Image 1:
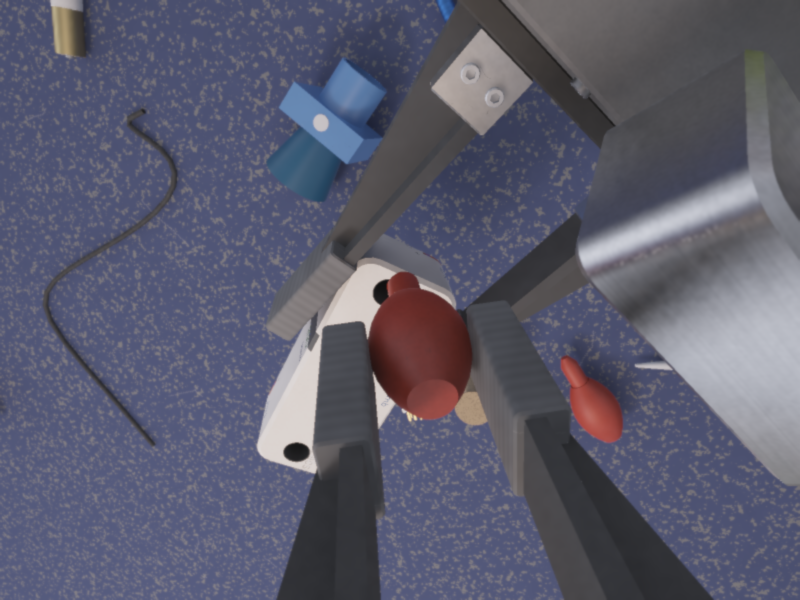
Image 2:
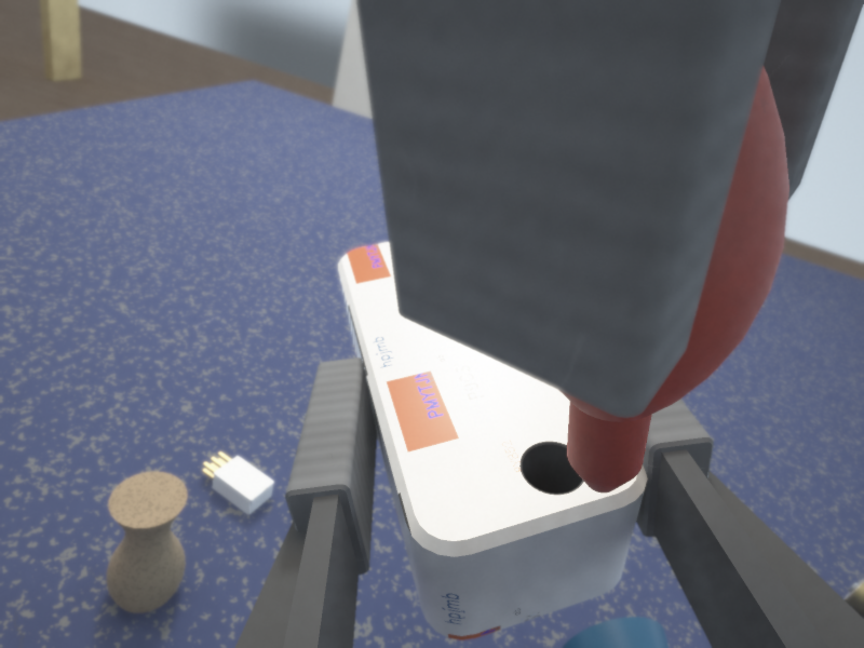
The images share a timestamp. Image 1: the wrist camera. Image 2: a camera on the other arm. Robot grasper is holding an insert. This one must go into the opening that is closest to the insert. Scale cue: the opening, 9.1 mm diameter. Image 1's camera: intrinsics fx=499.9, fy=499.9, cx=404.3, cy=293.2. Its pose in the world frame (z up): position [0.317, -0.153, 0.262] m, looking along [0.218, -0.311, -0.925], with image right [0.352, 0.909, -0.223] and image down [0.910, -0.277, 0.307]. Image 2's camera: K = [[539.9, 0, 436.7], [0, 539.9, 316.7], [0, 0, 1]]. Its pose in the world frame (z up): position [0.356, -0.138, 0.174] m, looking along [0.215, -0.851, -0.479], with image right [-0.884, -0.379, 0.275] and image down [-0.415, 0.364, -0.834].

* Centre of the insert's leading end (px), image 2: [601, 479]
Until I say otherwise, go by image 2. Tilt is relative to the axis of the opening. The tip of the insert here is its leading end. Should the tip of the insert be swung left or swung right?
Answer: It should be swung left.
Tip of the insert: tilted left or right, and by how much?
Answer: Right by 2°
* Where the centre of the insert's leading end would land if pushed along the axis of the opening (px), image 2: [594, 518]
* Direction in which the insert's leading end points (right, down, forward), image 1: [-0.12, -0.48, 0.87]
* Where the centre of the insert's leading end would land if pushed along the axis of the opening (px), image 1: [398, 265]
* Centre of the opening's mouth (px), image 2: [552, 466]
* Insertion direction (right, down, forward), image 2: [0.07, 0.80, 0.59]
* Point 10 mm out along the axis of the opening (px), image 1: [390, 308]
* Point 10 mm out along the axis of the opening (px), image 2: [557, 420]
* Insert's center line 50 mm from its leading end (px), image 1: [431, 393]
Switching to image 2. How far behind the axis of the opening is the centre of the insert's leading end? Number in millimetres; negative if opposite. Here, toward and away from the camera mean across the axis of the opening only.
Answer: -7.1
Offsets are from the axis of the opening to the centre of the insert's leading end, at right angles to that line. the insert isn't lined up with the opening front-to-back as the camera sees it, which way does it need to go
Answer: back, away from the camera
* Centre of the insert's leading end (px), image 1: [401, 277]
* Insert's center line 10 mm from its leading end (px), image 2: [607, 425]
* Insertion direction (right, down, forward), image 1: [-0.10, -0.46, 0.88]
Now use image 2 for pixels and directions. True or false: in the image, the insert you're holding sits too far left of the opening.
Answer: False
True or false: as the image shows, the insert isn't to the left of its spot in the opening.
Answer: True
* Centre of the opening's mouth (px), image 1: [388, 293]
